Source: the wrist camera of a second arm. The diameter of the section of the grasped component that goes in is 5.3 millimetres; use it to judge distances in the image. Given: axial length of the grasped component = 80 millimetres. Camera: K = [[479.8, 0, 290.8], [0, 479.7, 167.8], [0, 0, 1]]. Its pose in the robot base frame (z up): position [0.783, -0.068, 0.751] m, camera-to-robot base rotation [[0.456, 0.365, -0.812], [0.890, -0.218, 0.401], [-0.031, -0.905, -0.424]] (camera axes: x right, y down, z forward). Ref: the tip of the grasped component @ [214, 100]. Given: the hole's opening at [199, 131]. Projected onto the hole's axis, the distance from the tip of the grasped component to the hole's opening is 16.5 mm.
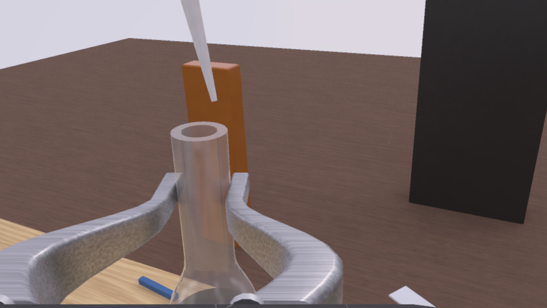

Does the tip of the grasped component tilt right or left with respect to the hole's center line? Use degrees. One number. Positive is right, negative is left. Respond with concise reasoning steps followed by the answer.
Tip at [214, 100]
10 mm back along its center line: [200, 44]
If it were straight, that would be at [210, 44]
The difference has a component of 9.6 px left
At about 5.85 px/mm, that's 9.6 / 5.85 = 1.6 mm
Its rear end leans asin(1.6 / 10) = 9° that way, so its tip points right
=> 9

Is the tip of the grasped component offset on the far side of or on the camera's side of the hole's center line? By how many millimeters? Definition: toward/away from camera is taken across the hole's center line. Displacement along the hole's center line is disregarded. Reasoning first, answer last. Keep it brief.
Tip at [214, 100], hole at [199, 131]
Gap along the axis ≈ 16.5 mm
Pushed straight in, it lands at [220, 182]
Its miss has a component of 52.2 px towards the camera
Scale that way ≈ 1.74 px/mm
Offset = 52.2 / 1.74 = 30.0 mm
=> 30.0 mm to the camera's side

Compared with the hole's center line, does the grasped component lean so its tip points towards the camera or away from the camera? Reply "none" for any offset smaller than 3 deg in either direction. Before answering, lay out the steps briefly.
If it were straight, the grasped component would be seen about 73° from end-on
It's seen about 83° from end-on
Its rear end leans 83 - 73 = 10° away from the camera, so its tip points towards the camera
=> Towards

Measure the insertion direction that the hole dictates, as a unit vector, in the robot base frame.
[-0.01, -0.03, -1.00]

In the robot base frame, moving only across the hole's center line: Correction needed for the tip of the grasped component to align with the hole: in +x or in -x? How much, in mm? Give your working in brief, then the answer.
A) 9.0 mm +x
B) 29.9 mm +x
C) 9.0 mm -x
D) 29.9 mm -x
Move right ≈ -3.6 mm, along [0.28, 0.96, -0.03]
Move away from the camera ≈ 30.1 mm, along [-0.96, 0.28, 0.00]
x: -3.6 × 0.28 + 30.1 × -0.96 = -29.9 mm
=> D

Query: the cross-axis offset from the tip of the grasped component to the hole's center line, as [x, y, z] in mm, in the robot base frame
[-29.8, 5.1, 0.1]

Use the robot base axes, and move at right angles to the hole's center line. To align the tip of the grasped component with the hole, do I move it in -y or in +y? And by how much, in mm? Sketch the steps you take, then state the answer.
Move right ≈ -3.6 mm, along [0.28, 0.96, -0.03]
Move away from the camera ≈ 30.1 mm, along [-0.96, 0.28, 0.00]
y: -3.6 × 0.96 + 30.1 × 0.28 = 5.0 mm
=> 5.0 mm +y

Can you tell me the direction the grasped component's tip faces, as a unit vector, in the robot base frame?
[0.19, 0.08, -0.98]
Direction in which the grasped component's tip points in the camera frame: [0.19, 0.94, 0.29]
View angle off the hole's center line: 70 deg
